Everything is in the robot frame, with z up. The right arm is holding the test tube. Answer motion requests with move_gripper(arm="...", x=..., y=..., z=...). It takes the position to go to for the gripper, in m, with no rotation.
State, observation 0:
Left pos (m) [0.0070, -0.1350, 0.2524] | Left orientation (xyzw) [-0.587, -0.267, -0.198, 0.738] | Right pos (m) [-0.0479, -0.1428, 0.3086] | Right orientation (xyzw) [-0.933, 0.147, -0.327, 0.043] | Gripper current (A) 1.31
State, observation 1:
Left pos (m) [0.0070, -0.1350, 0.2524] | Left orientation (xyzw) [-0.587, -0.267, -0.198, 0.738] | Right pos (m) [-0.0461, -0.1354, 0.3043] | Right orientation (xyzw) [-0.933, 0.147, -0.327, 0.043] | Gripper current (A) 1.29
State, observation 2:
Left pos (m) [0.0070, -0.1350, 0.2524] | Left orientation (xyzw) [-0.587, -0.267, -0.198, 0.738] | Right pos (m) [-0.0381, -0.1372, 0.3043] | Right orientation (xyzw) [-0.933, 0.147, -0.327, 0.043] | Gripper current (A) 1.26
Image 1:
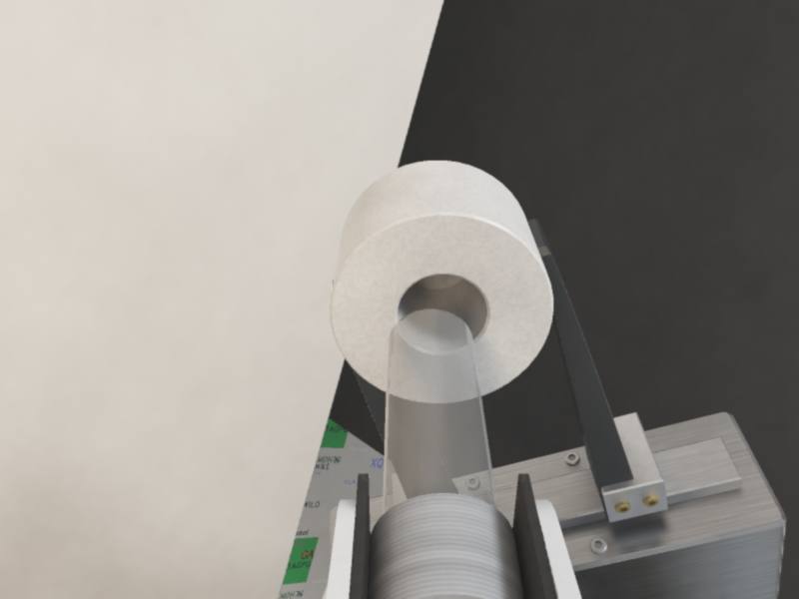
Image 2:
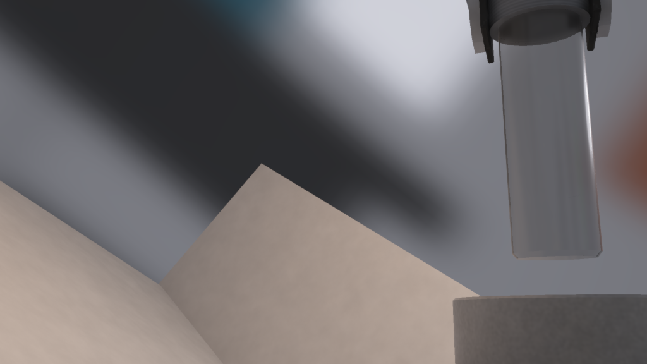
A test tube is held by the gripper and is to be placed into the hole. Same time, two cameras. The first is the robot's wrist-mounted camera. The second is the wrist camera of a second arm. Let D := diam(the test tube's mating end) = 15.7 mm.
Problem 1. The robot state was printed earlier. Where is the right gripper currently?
[-0.0381, -0.1372, 0.3043]

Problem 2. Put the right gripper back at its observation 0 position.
move_gripper(arm="right", x=-0.0479, y=-0.1428, z=0.3086)

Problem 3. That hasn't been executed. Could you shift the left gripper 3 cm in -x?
move_gripper(arm="left", x=-0.0230, y=-0.1350, z=0.2524)

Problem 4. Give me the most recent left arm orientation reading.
[-0.587, -0.267, -0.198, 0.738]
